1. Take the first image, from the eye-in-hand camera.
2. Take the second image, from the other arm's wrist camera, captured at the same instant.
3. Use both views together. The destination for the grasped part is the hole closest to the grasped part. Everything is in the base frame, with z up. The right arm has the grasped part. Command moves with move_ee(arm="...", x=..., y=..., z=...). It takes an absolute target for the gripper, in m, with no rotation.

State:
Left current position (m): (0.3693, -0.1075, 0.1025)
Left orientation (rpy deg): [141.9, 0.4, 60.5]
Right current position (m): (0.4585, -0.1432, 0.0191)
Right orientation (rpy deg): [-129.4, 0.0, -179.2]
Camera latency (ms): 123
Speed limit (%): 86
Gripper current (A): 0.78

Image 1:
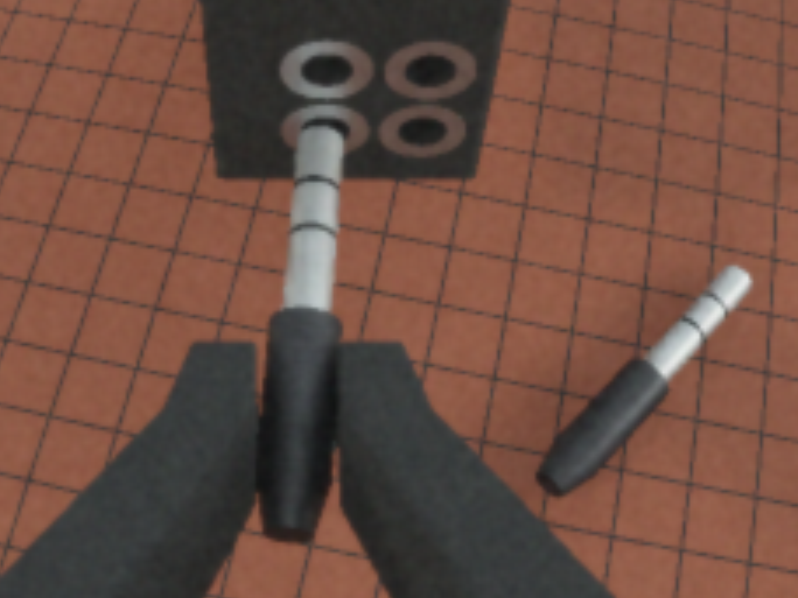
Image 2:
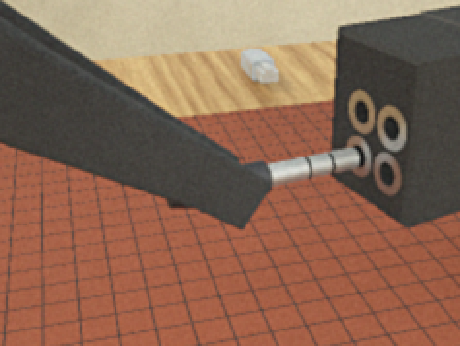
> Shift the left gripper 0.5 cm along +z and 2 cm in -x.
move_ee(arm="left", x=0.3493, y=-0.1075, z=0.1075)

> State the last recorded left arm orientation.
[141.9, 0.4, 60.5]
